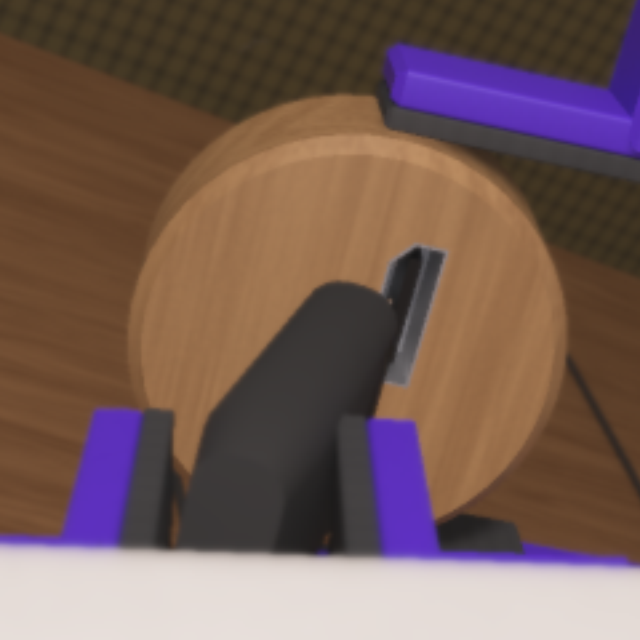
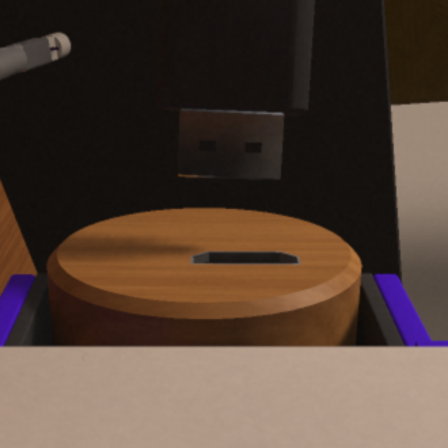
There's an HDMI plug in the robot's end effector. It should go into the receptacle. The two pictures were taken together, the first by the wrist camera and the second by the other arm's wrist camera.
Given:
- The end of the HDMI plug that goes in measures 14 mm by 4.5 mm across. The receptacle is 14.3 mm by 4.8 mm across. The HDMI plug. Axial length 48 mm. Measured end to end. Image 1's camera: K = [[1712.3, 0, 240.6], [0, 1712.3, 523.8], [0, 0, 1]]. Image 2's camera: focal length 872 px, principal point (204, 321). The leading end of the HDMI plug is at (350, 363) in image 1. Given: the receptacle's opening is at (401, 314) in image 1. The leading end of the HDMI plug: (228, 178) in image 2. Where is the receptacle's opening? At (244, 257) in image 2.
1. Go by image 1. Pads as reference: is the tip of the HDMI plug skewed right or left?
right
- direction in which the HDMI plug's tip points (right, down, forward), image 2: [-0.04, 0.98, 0.17]
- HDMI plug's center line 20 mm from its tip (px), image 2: (235, 27)
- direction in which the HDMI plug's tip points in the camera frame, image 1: [0.24, -0.37, 0.90]
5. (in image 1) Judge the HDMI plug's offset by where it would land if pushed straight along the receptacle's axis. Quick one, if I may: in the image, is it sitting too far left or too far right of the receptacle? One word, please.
left
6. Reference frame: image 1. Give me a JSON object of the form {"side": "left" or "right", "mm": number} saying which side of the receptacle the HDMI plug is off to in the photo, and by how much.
{"side": "left", "mm": 5}
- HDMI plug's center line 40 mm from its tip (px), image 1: (249, 516)
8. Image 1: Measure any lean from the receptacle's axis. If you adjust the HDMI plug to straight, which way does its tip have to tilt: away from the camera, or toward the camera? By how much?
Toward the camera, 7.1 degrees
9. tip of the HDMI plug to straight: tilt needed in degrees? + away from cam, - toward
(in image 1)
-7.1°
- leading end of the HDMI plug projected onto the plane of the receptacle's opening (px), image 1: (347, 325)
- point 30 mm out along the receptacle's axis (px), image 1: (421, 441)
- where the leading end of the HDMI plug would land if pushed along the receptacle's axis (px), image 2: (227, 246)
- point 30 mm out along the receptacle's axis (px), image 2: (249, 28)
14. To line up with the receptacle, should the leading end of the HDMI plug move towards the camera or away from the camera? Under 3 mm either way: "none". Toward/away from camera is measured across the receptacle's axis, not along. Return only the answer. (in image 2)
towards
